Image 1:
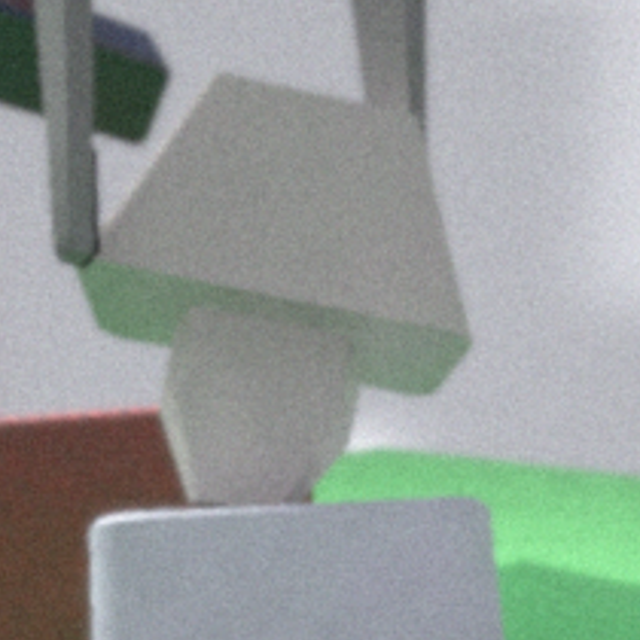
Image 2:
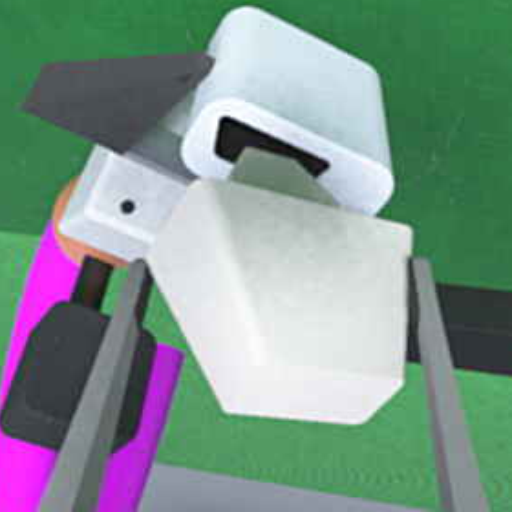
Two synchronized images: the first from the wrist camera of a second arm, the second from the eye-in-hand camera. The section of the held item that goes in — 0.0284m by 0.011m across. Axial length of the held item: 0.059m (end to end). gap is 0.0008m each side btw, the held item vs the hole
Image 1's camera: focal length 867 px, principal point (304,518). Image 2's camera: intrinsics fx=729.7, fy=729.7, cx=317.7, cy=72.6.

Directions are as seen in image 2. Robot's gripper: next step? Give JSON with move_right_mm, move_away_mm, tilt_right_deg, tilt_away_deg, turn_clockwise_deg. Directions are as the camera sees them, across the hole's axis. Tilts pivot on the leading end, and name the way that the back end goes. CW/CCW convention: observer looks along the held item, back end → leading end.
{"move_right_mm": 0.0, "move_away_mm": 0.0, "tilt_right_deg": -12, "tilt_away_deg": -6, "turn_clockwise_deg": 0}
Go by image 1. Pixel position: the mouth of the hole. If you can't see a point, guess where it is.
(239,524)
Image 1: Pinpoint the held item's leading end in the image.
(238,509)
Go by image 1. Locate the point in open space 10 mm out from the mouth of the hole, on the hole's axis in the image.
(235,453)
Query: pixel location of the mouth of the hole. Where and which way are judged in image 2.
(267,156)
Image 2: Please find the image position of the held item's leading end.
(266,161)
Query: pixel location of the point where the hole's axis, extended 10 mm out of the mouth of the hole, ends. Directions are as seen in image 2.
(264,183)
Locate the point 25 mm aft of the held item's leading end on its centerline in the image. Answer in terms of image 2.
(283,243)
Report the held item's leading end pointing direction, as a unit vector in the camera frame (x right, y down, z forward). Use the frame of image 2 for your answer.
[-0.20, -0.61, 0.77]
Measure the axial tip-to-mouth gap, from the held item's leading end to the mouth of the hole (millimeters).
2.0
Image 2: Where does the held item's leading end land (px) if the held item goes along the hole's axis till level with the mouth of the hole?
(267,156)
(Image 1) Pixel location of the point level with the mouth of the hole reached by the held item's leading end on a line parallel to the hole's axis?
(239,524)
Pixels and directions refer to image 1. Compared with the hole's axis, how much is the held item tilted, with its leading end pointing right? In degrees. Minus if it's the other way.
-14
